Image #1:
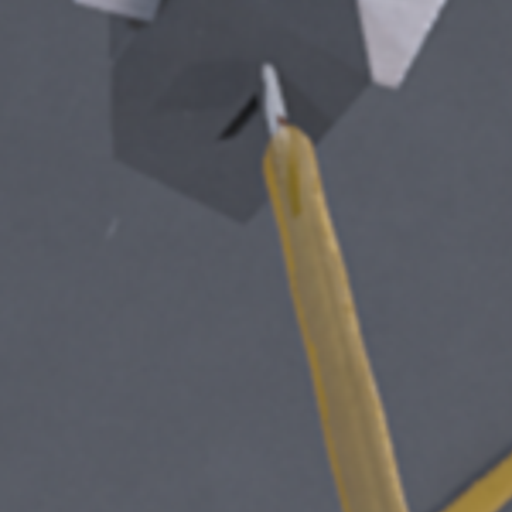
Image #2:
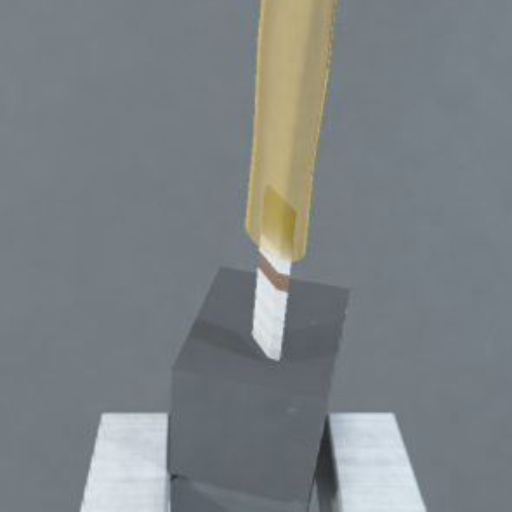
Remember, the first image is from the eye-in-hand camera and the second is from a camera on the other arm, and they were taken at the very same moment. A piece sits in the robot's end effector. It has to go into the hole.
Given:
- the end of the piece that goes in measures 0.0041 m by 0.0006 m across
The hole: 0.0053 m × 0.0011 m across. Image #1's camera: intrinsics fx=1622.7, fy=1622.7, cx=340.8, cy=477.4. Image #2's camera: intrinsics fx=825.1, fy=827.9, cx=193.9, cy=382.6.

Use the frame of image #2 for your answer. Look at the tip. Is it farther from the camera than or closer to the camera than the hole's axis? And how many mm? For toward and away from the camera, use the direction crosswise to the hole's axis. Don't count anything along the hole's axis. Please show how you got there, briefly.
Image #2: tip at (264, 345), hole at (267, 325)
Image #1: tip at (269, 86), hole at (241, 119)
Let g be the gap along the axis, d the offset away from image #2's camera, and s the offset to the right in image #2
s ≈ -0.1 mm
In image #2 it looks -1.6 mm out along the axis: 0.83 g + 0.56 d = -1.6
In image #1 it looks 2.2 mm across the axis (right is positive): -0.54 d - 0.84 s = 2.2
Solving: g = 0.7 mm, d = -3.9 mm
Answer: closer, 3.9 mm
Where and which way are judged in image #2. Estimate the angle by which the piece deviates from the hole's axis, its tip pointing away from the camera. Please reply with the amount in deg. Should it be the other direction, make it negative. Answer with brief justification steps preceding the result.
If it were straight, the piece would be seen about 54° from end-on
It's seen about 49° from end-on
Its rear end leans 54 - 49 = 5° closer to the camera, so its tip points farther from the camera
Answer: +5
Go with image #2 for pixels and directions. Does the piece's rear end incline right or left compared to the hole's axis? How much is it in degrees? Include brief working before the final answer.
Tip at (264, 345)
20 mm back along its center line: (287, 102)
If it were straight, that would be at (293, 91)
The difference has a component of 4.2 px left
At about 15.9 px/mm, that's 4.2 / 15.9 = 0.3 mm
Its rear end leans asin(0.3 / 20) = 1° that way, so its tip points right
Answer: left, 1 deg
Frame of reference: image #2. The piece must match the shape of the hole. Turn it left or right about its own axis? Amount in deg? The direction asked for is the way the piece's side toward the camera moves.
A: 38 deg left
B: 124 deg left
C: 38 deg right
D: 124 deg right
A
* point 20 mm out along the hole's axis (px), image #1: (262, 308)
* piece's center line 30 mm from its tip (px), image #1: (337, 360)
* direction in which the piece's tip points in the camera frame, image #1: [-0.16, -0.70, 0.69]
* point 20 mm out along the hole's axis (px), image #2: (295, 83)
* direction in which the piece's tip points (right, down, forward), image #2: [-0.02, 0.72, 0.69]
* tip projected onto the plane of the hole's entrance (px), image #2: (263, 353)
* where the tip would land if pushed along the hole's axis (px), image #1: (268, 79)
